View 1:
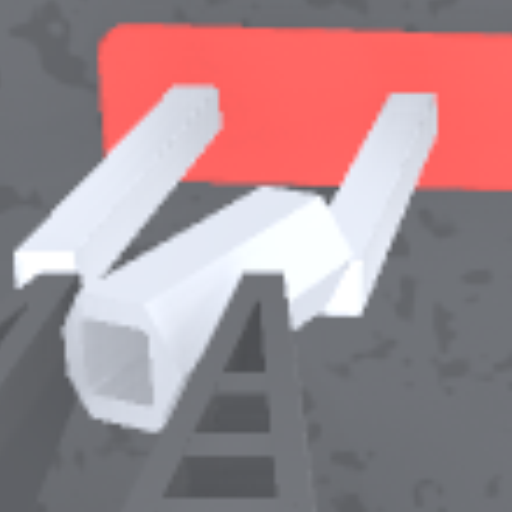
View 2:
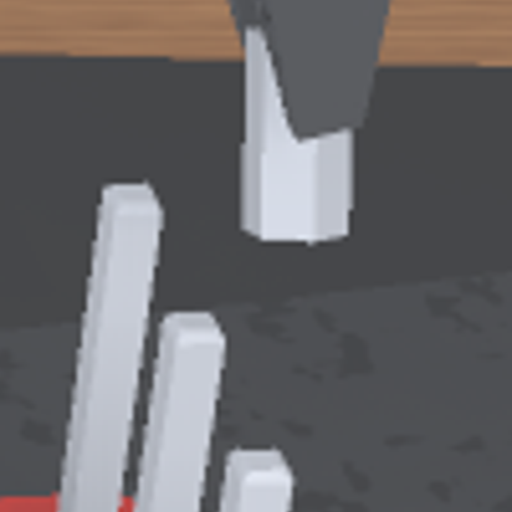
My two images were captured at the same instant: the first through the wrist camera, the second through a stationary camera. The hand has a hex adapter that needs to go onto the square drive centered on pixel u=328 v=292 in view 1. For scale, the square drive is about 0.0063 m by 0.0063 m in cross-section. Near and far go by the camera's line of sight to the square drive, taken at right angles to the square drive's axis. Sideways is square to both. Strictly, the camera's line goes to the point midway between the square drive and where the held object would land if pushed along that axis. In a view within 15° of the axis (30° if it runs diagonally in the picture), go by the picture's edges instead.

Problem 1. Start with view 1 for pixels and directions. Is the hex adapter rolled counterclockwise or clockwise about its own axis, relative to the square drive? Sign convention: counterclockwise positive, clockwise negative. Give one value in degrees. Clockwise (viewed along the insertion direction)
2

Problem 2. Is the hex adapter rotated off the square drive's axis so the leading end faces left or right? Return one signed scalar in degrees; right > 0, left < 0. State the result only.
19

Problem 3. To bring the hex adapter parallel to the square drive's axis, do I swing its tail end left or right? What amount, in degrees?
19 degrees right

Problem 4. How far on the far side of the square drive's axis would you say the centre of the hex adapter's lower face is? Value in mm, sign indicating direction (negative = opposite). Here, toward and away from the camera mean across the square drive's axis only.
-9.8

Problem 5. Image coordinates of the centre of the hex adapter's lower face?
[297, 244]

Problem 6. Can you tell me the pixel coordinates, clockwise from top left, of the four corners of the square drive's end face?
[302, 268], [353, 270], [354, 316], [303, 314]

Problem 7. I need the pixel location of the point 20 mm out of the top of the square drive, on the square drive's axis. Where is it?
[281, 390]

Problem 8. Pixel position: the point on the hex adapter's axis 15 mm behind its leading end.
[194, 311]

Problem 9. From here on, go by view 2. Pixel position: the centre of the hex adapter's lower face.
[295, 233]

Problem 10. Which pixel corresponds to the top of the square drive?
[195, 321]

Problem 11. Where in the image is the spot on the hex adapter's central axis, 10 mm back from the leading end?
[297, 151]

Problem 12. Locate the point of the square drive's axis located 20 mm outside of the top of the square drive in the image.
[217, 181]

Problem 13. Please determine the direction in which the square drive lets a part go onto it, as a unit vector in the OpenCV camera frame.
[-0.08, 0.85, 0.52]

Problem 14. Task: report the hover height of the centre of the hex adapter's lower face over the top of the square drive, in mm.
12.2

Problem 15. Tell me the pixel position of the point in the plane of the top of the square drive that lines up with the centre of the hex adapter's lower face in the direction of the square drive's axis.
[281, 318]

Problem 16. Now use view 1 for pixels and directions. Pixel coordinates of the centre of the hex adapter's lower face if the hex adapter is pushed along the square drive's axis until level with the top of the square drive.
[325, 194]
